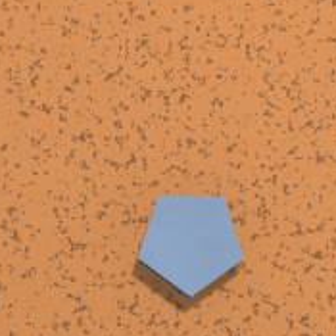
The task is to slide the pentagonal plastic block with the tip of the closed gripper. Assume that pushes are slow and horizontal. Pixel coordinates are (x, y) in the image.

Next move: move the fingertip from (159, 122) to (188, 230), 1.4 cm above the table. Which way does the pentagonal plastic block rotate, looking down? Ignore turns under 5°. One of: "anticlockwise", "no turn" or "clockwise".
no turn
